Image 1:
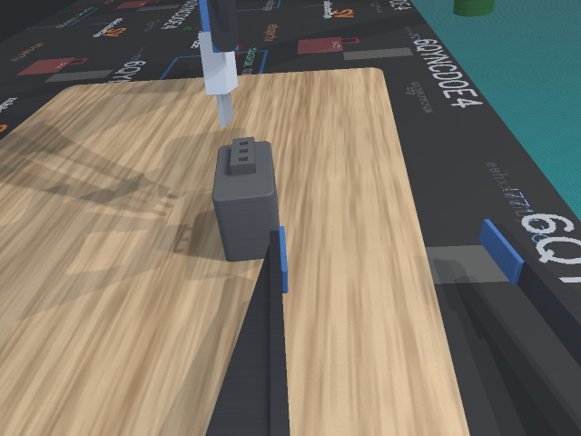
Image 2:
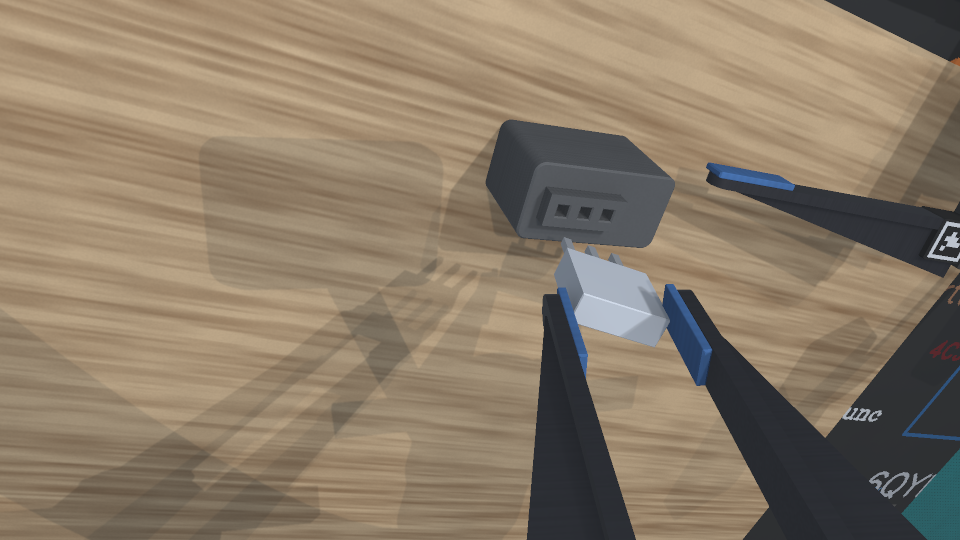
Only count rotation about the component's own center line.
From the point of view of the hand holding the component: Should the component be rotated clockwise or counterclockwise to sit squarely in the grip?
Counterclockwise
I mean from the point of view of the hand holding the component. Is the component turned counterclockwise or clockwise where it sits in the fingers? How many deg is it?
Clockwise, 21.4°
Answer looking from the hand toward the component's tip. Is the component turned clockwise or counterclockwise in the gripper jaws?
Clockwise
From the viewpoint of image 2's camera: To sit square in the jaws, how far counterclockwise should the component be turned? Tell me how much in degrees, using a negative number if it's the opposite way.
21.4
